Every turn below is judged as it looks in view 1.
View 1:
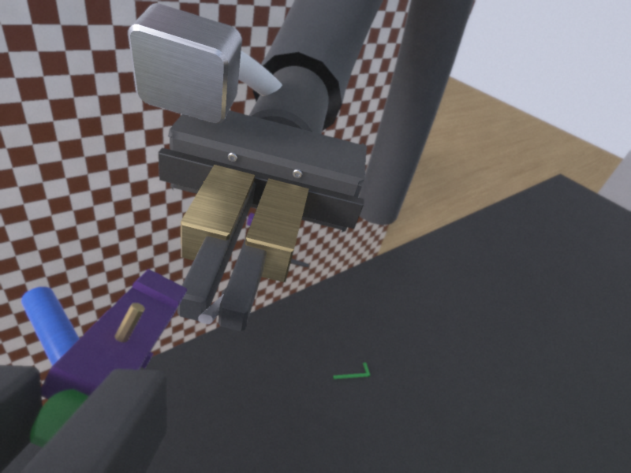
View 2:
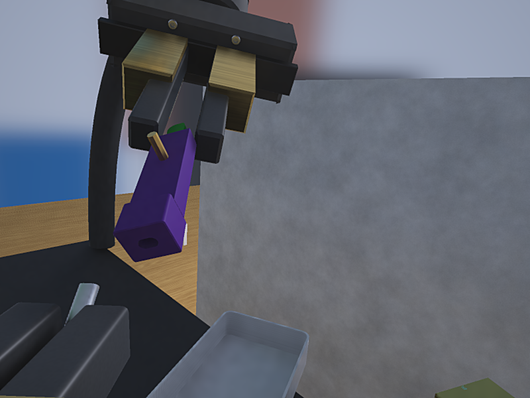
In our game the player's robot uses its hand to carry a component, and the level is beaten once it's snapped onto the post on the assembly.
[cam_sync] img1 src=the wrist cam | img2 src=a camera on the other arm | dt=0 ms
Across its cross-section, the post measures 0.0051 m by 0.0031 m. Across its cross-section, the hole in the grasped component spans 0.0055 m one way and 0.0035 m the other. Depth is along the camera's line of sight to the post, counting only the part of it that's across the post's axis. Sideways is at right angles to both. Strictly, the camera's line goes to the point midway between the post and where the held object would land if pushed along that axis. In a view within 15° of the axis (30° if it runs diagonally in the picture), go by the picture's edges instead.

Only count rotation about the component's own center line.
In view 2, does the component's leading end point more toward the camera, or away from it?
toward

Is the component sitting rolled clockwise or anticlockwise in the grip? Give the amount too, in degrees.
clockwise, 28°

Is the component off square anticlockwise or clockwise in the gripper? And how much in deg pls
clockwise, 28°
